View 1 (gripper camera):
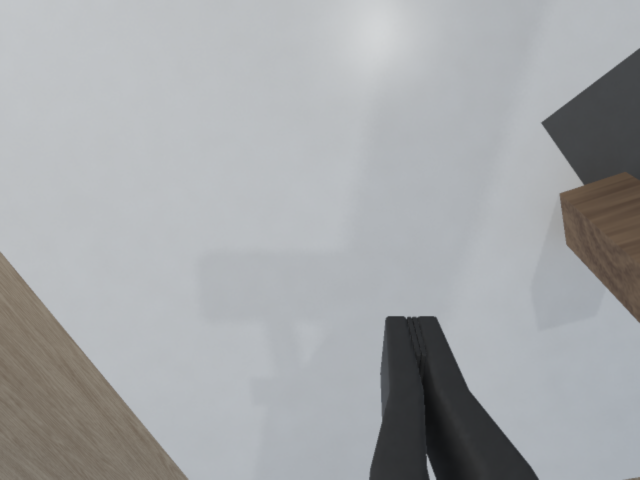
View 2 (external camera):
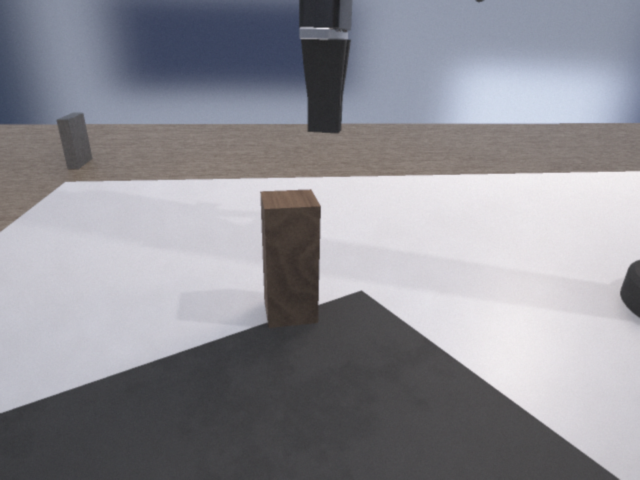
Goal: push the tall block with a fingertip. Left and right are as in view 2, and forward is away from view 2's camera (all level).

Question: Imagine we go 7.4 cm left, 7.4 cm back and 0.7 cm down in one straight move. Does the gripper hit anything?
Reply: No
